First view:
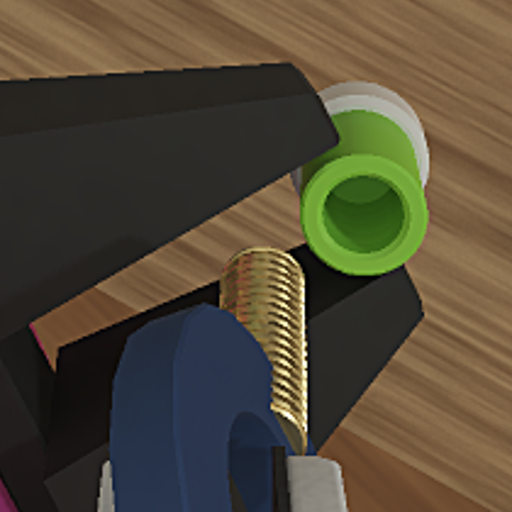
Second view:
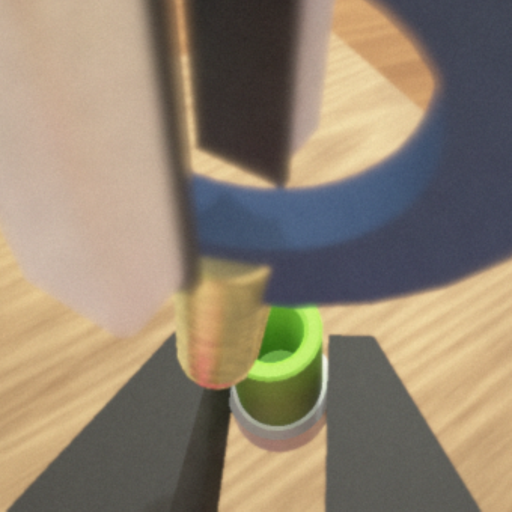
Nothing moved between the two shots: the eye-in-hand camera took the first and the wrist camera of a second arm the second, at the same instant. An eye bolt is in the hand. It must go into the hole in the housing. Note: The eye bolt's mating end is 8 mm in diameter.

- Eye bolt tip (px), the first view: (262, 279)
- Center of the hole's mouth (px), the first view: (363, 216)
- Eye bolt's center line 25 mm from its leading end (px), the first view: (256, 472)
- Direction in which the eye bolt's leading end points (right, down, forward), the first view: [0.08, -0.35, 0.93]
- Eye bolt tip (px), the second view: (218, 348)
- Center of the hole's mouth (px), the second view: (272, 329)
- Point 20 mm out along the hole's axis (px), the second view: (258, 237)
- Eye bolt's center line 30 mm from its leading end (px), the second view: (239, 152)
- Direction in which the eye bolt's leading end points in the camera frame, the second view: [-0.18, 0.64, 0.75]
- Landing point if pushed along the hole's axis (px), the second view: (236, 402)
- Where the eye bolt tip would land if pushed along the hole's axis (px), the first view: (268, 223)

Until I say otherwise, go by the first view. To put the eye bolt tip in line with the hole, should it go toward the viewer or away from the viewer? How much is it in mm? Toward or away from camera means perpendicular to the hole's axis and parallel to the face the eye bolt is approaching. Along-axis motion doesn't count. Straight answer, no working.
Toward, 1.0 mm

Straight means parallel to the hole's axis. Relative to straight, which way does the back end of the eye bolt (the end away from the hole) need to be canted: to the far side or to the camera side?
Camera side

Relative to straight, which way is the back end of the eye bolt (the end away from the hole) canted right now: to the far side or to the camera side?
Far side

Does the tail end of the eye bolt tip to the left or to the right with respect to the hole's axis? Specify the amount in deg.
Right, 1°

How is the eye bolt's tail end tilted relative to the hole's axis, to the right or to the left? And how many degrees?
Right, 1°

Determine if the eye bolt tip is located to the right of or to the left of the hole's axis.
Left

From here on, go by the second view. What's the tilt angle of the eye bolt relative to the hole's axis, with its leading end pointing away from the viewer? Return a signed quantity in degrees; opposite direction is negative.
7

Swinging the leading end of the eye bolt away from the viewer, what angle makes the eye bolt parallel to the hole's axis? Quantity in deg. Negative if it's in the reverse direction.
-7
